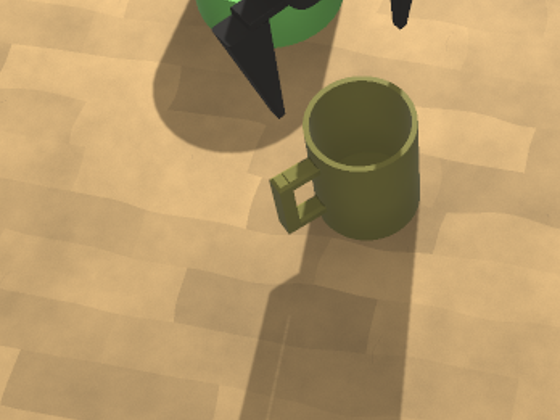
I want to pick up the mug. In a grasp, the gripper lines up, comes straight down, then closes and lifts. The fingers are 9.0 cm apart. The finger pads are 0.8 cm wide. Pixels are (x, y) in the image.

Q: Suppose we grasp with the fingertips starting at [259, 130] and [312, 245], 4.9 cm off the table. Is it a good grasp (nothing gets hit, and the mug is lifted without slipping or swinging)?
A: Yes
